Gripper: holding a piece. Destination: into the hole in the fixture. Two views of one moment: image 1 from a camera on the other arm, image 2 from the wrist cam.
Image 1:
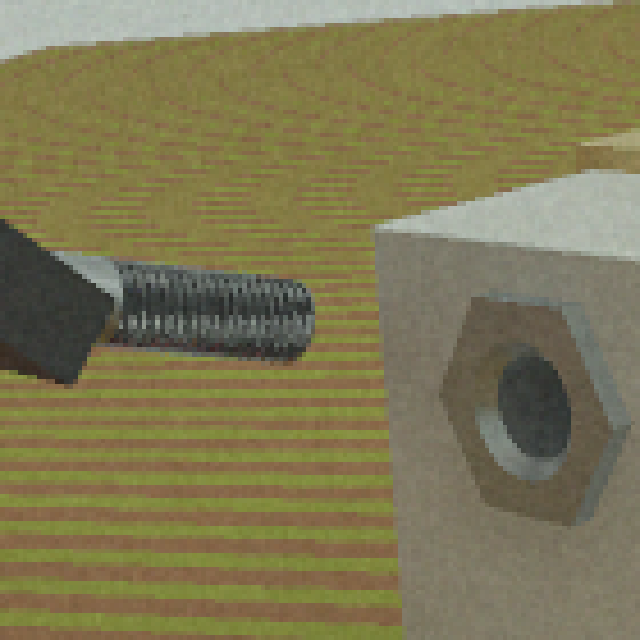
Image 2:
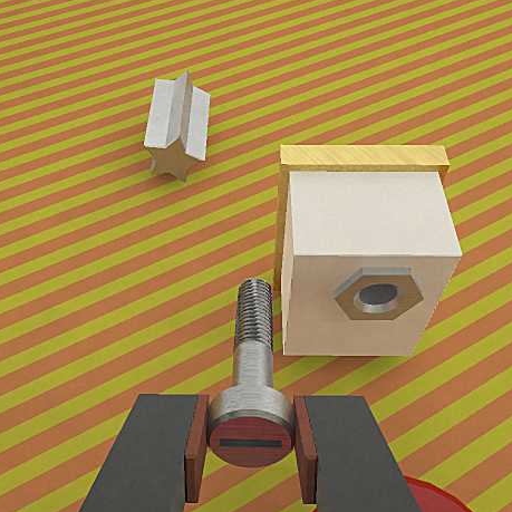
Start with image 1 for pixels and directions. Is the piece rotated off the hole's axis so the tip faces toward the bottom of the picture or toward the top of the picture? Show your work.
Tip at (292, 322)
20 mm back along its center line: (150, 307)
If it were straight, that would be at (151, 360)
The difference has a component of 51.4 px toward the top of the picture
At about 9.02 px/mm, that's 51.4 / 9.02 = 5.7 mm
Its tail end leans asin(5.7 / 20) = 17° that way, so its tip points toward the bottom of the picture
Answer: Down
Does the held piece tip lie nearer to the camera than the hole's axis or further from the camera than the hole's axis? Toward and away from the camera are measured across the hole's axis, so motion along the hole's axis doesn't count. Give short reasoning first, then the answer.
Image 1: tip at (292, 322), hole at (521, 411)
Image 2: tip at (255, 290), hole at (379, 298)
Let g be the gap along the axis, d the offset away from image 1's camera, and s the offset downward in image 1
s ≈ -16.5 mm
In image 1 it looks 22.2 mm out along the axis: 0.76 g + 0.64 d + 0.03 s = 22.2
In image 2 it looks -33.8 mm across the axis (right is positive): -1.0 d + 0.02 s = -33.8
Solving: g = 1.7 mm, d = 33.5 mm
Answer: Further
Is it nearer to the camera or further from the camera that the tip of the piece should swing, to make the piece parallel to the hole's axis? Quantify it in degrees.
Nearer, 4°
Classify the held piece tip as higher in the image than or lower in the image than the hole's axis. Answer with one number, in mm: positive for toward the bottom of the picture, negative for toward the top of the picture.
-16.5
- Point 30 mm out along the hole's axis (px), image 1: (296, 482)
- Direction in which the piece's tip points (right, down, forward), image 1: [0.84, -0.02, 0.54]
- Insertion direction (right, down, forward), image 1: [0.83, -0.31, 0.47]
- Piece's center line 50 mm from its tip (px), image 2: (250, 430)
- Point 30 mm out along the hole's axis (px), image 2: (394, 391)
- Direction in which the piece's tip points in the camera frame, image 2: [0.03, -0.61, 0.80]
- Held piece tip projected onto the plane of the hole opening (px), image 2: (255, 286)
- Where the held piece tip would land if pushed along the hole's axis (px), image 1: (302, 319)
